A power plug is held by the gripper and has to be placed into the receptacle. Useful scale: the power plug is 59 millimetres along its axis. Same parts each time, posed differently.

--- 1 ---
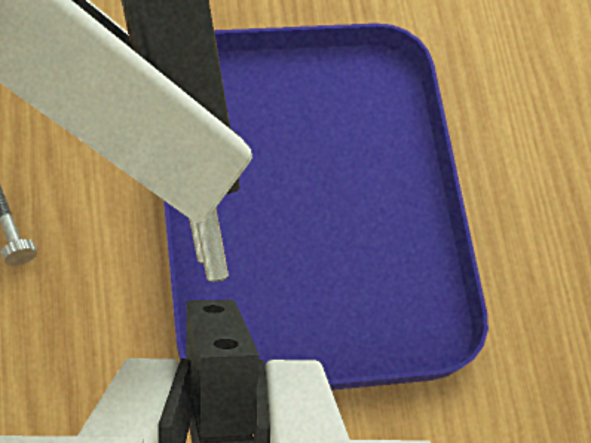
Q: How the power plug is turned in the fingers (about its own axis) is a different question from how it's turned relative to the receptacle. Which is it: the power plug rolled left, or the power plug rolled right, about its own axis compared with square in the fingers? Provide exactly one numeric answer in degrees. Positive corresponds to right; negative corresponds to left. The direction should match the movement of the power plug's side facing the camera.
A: 1
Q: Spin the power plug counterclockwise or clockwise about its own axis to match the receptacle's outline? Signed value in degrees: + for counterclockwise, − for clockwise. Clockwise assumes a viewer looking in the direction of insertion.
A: 0
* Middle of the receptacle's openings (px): x=219, y=325
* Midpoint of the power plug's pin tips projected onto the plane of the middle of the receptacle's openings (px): x=211, y=314
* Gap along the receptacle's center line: 10.3 mm

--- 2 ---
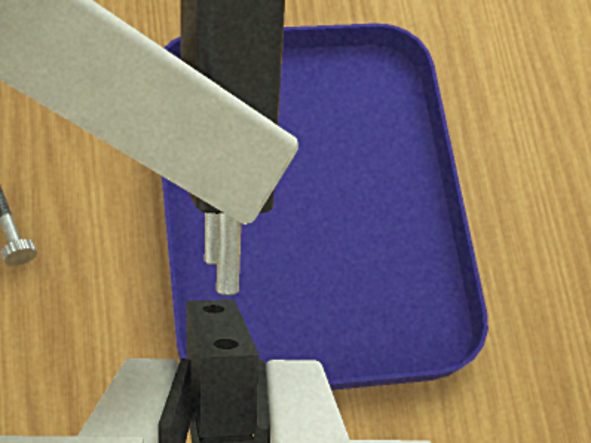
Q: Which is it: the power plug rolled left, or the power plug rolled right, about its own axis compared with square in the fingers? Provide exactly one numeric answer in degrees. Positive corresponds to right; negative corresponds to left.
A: 0
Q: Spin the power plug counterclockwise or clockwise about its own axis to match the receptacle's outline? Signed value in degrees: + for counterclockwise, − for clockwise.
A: 0
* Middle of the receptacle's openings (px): x=219, y=325
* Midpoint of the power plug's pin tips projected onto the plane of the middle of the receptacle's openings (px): x=219, y=325
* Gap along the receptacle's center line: 10.9 mm

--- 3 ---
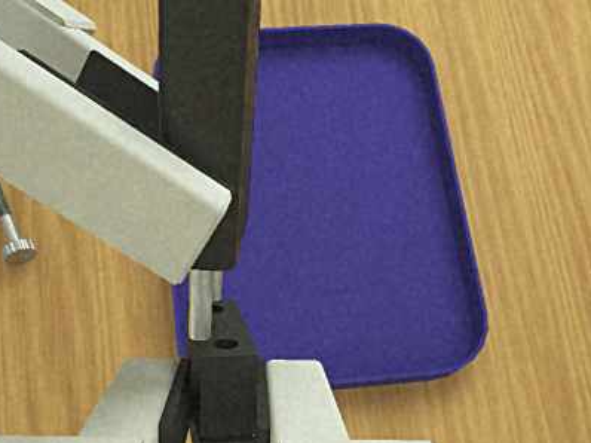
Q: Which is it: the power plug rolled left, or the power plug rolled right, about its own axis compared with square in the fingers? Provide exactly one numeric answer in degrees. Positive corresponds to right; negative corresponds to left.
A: 0
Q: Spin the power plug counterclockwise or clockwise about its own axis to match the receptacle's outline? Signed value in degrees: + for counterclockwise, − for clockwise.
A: 14
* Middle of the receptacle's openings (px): x=219, y=325
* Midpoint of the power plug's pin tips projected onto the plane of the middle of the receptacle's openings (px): x=205, y=327
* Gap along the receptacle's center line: 2.3 mm

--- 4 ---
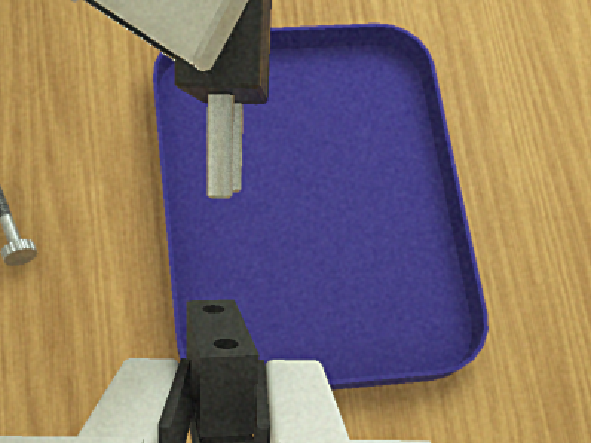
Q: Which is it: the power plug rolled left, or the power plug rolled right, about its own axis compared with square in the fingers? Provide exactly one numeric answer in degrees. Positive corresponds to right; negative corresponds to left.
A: 0
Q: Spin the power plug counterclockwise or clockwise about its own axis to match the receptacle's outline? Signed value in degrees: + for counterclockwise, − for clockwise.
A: 15
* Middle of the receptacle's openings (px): x=219, y=325
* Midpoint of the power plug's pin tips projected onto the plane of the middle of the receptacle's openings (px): x=221, y=333
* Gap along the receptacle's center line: 28.5 mm
